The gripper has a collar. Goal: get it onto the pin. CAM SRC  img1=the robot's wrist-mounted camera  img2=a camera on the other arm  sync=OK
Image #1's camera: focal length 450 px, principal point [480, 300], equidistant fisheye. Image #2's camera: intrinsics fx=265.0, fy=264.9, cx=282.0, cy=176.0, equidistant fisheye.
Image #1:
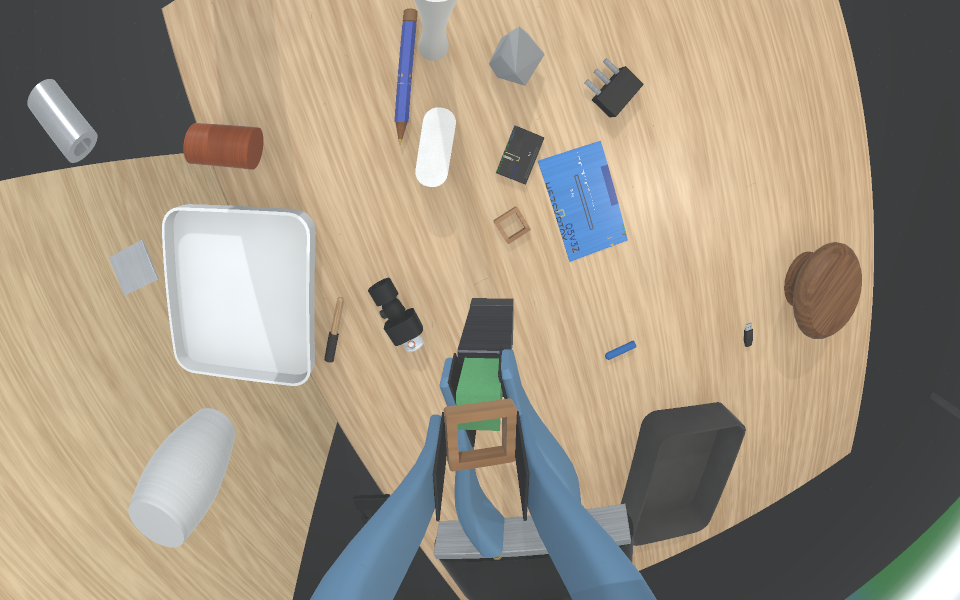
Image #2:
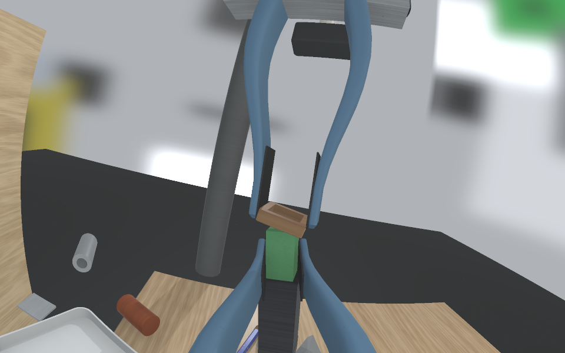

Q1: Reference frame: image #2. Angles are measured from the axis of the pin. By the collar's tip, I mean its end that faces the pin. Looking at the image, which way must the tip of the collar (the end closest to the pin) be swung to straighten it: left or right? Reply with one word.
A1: right
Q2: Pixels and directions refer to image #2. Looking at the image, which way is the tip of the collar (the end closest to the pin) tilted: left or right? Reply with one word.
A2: left
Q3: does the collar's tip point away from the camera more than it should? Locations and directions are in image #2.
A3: yes
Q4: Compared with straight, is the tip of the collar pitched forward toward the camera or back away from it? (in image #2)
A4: The tip is pitched back away from the camera.
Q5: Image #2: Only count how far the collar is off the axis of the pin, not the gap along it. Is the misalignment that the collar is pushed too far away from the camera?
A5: No
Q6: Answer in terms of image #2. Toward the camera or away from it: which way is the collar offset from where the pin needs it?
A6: Toward
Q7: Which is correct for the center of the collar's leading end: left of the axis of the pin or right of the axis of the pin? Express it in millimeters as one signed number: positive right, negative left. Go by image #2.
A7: 0
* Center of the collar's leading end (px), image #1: [478, 430]
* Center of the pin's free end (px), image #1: [478, 412]
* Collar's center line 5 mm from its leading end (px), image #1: [482, 439]
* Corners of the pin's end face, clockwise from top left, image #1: [455, 393], [500, 395], [499, 430], [457, 429]
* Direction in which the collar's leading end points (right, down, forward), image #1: [-0.22, -0.32, 0.92]
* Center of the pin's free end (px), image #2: [283, 228]
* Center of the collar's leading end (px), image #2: [282, 223]
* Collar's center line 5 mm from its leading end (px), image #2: [286, 214]
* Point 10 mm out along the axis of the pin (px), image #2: [284, 207]
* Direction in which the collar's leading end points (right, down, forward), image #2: [-0.33, 0.93, 0.13]
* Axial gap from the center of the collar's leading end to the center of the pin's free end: 3 mm
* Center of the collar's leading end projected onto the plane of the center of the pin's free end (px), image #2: [282, 230]
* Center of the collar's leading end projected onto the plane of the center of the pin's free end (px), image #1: [479, 424]
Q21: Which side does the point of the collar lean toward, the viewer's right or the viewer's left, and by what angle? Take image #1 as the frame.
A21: The viewer's left, 17°
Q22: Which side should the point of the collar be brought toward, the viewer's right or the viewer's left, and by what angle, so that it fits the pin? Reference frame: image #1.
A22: The viewer's right, 17°
